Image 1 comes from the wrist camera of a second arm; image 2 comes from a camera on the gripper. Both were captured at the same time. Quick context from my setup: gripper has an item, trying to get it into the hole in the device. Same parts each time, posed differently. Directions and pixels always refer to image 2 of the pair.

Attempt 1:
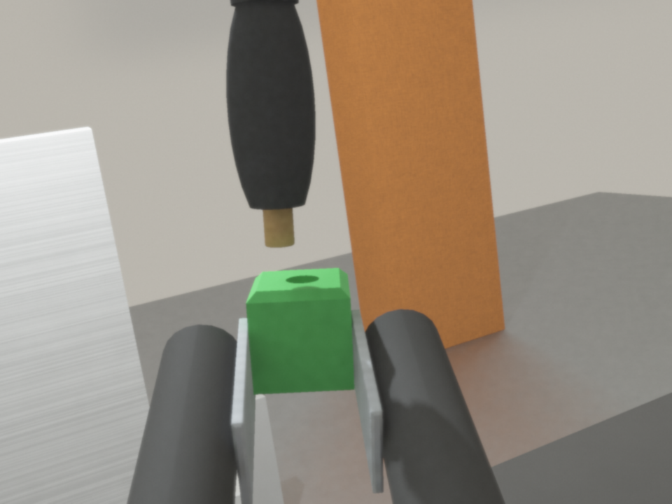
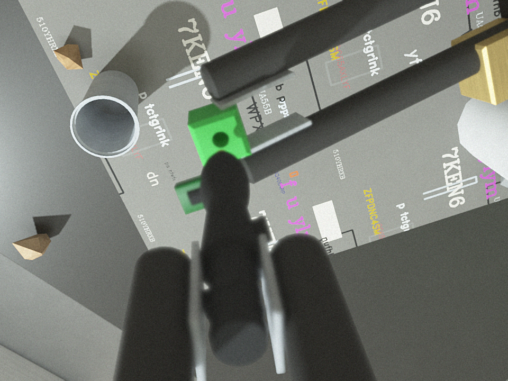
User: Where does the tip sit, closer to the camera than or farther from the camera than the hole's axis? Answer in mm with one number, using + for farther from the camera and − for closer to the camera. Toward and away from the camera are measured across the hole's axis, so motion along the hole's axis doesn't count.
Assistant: 3
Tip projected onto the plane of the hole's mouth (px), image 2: [221, 150]

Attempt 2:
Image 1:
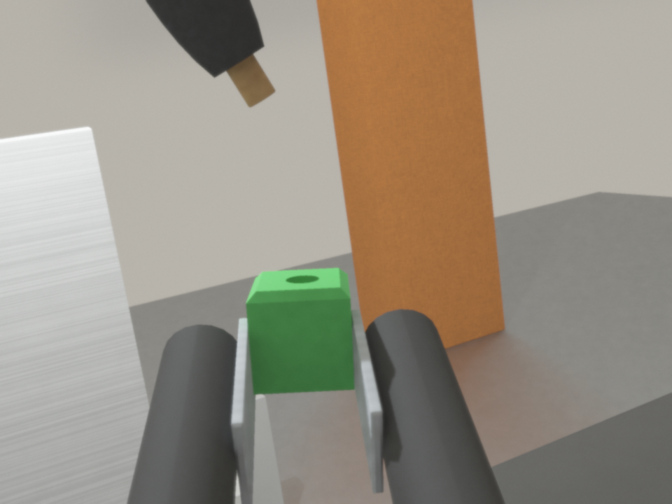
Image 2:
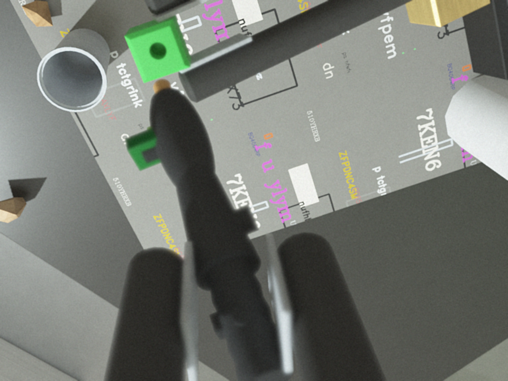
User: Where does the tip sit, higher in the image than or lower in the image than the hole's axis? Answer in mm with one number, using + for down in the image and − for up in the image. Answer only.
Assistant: 4
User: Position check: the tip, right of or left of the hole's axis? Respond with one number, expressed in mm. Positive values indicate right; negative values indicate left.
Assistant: 3
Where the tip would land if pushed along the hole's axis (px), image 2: [167, 62]

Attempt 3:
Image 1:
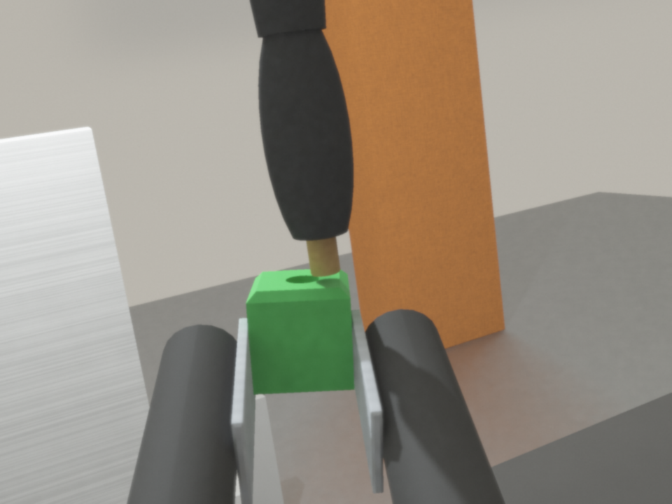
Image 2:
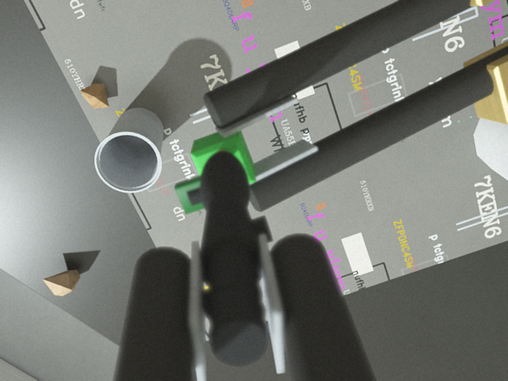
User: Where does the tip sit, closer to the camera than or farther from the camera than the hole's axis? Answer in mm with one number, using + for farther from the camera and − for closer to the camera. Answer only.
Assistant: -4
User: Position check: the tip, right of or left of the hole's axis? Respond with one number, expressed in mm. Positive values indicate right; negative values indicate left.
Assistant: -1
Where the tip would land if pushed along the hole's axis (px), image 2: [221, 155]

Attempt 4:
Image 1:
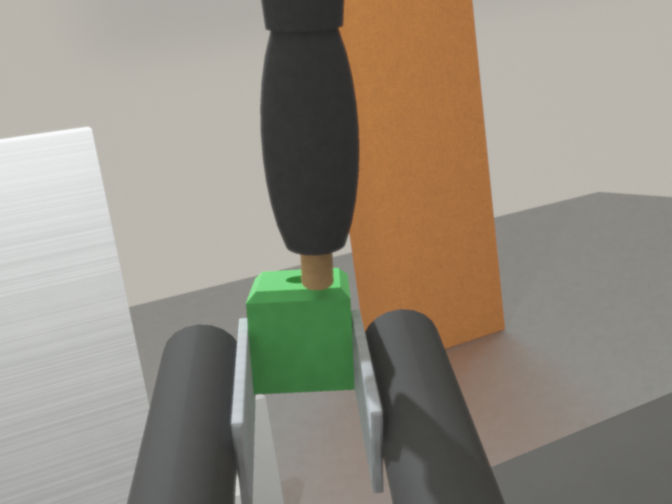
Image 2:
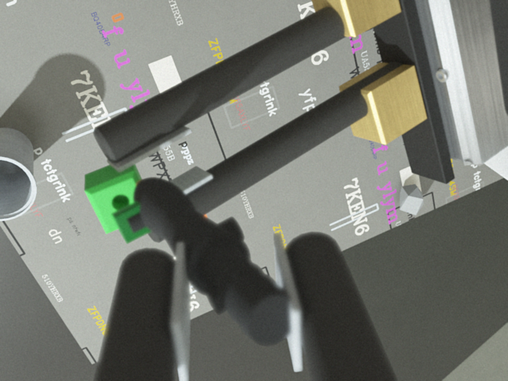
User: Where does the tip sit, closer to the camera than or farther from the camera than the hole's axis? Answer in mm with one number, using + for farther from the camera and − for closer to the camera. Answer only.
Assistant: -4
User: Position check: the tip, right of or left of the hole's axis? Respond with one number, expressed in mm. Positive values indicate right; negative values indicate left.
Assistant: 7
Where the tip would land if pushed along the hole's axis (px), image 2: [142, 185]

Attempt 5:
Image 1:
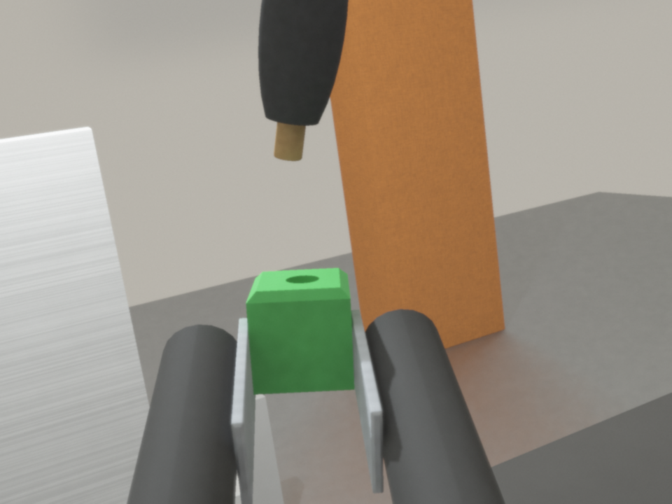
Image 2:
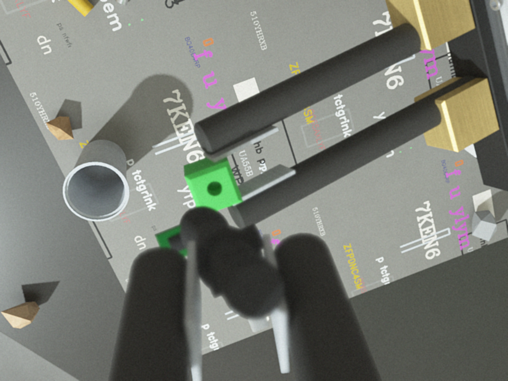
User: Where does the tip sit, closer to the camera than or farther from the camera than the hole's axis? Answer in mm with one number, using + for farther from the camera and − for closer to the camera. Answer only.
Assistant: 3
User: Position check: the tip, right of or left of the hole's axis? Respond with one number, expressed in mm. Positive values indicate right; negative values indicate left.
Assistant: -8
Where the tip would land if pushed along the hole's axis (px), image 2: [192, 201]
